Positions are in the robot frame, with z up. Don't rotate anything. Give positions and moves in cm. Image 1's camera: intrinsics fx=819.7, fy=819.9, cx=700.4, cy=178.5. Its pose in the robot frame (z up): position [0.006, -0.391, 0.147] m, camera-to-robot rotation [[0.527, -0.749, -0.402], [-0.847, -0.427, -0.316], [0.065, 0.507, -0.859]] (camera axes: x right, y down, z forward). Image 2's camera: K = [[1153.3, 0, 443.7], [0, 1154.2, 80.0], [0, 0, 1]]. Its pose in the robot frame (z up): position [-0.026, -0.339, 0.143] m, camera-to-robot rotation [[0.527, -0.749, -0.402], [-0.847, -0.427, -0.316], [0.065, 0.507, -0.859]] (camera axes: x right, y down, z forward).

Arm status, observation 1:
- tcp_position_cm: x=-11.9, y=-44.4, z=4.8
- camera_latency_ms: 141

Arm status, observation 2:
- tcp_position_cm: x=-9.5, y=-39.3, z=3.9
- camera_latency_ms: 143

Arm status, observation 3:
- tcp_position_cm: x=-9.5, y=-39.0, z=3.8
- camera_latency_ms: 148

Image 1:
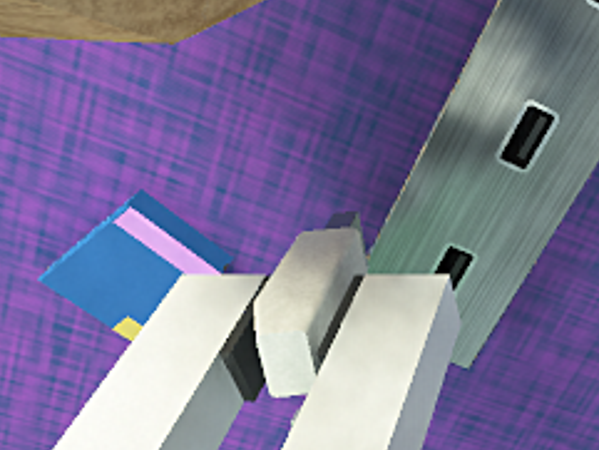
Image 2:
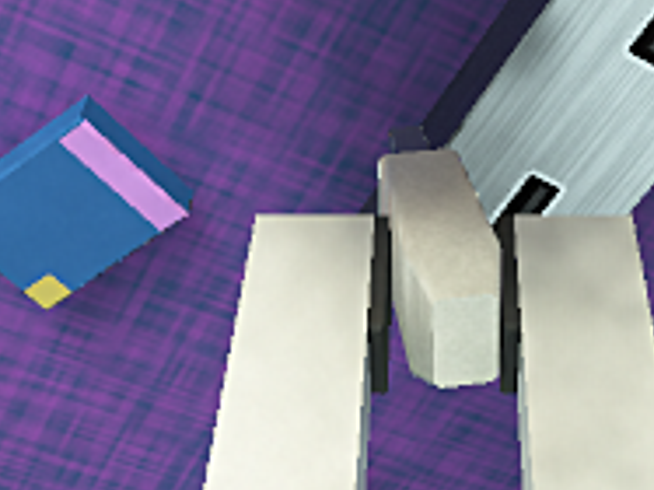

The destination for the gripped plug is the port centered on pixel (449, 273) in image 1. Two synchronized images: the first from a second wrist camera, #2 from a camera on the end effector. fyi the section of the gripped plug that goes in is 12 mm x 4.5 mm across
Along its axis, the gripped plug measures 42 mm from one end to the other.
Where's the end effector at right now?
x=-9.5, y=-39.0, z=3.8
